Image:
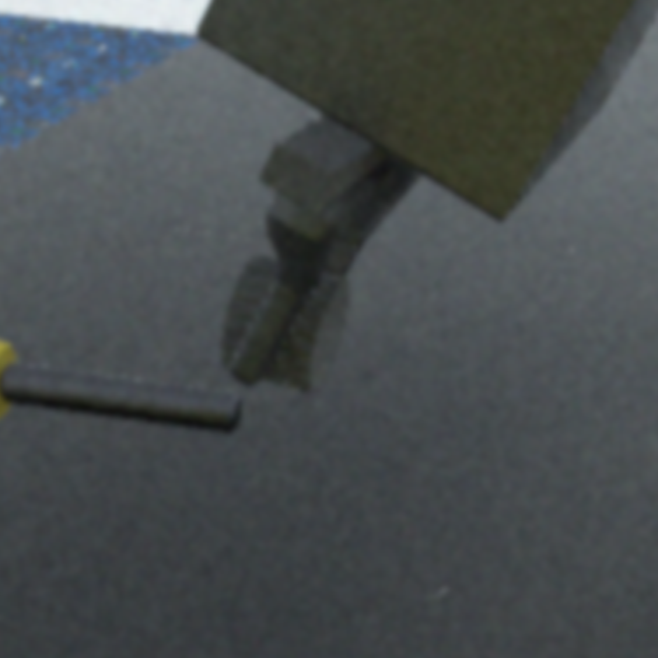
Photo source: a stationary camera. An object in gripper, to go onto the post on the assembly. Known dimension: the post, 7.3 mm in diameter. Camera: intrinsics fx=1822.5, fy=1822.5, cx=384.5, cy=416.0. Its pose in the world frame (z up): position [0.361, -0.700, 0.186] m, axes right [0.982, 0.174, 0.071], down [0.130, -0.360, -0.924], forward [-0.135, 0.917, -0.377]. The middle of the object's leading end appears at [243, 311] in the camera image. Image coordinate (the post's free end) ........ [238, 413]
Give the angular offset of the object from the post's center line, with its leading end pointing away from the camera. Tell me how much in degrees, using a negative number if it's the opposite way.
3
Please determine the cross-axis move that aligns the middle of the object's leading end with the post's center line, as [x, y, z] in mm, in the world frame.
[0.0, 13.3, -23.1]
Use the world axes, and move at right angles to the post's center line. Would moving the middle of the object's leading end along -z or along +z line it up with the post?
-z
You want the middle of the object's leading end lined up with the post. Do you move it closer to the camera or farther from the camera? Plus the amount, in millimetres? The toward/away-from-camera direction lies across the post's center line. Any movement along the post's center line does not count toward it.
Can't tell exactly from this view: probably between 13 mm farther and 25 mm farther. A closer look or another angle would help.
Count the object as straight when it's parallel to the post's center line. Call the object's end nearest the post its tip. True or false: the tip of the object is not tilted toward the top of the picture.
False
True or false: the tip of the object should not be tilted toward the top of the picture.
True
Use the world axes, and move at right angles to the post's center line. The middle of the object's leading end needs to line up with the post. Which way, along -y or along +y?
+y
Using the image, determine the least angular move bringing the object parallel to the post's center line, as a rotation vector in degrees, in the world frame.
[0, -7, 6]
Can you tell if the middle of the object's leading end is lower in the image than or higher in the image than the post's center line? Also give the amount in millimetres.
Higher, 17 mm
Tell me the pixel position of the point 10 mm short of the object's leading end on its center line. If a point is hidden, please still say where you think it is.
[302, 328]
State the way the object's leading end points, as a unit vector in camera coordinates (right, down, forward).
[-0.94, -0.28, 0.17]
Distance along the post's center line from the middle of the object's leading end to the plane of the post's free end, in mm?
3 mm
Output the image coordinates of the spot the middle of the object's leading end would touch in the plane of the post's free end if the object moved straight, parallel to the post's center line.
[223, 309]
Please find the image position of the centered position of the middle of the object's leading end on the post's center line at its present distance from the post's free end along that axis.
[256, 415]
